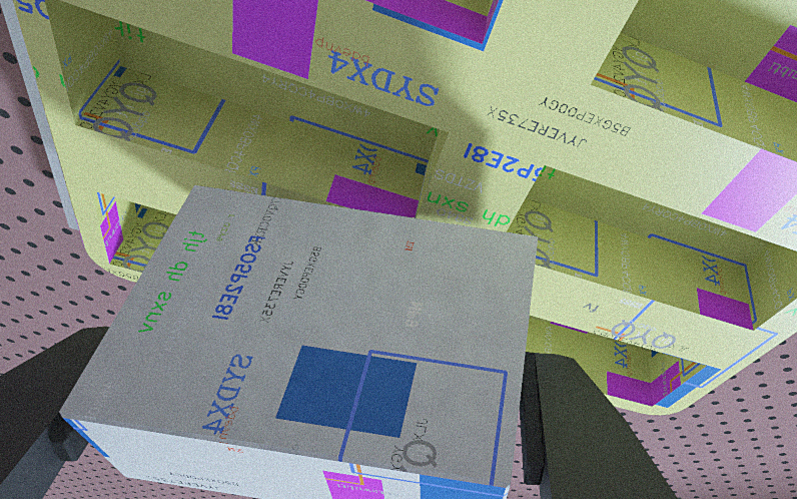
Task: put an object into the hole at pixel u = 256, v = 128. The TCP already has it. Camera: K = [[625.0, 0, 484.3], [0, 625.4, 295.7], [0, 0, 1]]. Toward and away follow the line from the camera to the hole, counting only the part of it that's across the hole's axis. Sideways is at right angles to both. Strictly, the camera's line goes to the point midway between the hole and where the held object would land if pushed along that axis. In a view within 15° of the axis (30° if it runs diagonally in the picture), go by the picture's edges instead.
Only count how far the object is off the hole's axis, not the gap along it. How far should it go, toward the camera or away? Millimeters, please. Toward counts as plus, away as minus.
+7.8 mm

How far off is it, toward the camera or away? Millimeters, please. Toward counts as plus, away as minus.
-7.8 mm

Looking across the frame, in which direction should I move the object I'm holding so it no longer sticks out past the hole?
To the left.

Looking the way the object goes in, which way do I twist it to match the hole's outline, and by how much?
Clockwise, 15°

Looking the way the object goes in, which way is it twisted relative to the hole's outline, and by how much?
Counterclockwise, 15°

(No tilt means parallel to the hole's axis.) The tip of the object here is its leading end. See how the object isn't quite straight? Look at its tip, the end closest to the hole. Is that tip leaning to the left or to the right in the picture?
Right

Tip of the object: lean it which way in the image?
Left

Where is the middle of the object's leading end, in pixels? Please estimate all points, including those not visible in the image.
(370, 251)

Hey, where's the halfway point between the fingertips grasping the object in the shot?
(335, 349)

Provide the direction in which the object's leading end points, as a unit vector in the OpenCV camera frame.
[0.13, -0.79, 0.60]

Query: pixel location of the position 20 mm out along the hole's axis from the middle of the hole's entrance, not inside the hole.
(214, 212)

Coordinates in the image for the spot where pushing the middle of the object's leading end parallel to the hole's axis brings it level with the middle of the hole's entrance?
(381, 211)

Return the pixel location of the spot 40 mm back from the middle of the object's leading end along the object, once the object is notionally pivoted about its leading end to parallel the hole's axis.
(314, 459)
